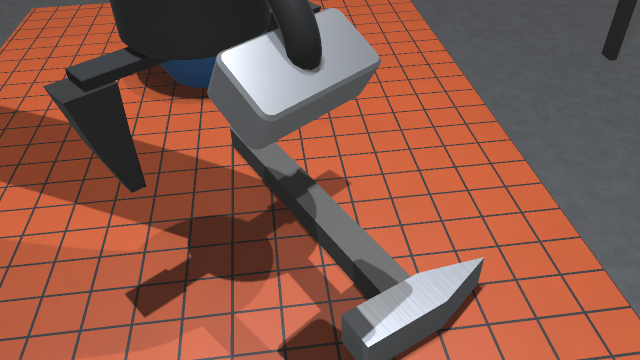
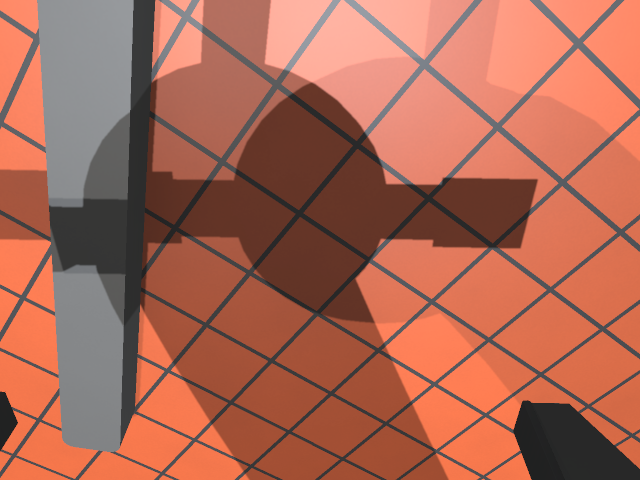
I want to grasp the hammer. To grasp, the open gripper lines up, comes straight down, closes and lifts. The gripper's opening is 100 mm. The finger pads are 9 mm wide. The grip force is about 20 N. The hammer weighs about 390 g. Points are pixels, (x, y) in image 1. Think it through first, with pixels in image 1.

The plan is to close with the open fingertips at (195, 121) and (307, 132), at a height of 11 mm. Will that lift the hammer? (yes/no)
Way in: clear.
The fingers overlap it by 7 mm from their tips.
They meet a corner or a slope.
That's too steep for friction to hold.
Answer: no
